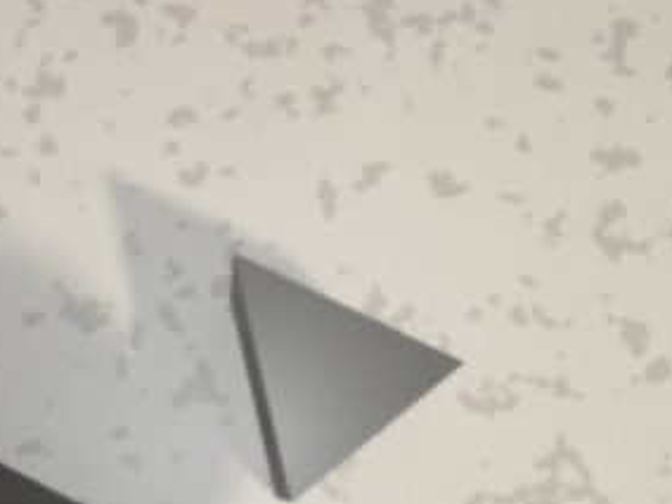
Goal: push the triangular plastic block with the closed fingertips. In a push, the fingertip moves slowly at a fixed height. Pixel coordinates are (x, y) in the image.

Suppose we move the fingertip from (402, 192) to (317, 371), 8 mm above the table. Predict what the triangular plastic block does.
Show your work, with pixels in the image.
In the image, it goes mostly down.
The center of mass is at (316, 382). Projected to the push's height, it's at (309, 389).
The push's line passes through the center of mass.
Pushing down, through the center of mass, slides it with almost no turn.
Answer: It slides along with almost no turn.
